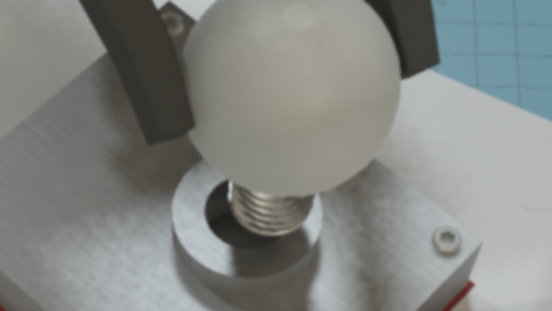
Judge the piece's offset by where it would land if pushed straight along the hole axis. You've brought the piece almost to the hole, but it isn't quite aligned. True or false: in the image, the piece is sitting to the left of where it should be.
False
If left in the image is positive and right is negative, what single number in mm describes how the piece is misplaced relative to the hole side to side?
-4.5 mm
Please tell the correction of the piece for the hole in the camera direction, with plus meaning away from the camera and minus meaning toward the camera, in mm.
+1.4 mm
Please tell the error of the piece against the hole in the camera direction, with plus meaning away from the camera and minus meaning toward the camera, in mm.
-1.4 mm
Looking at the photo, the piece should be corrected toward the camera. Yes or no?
No
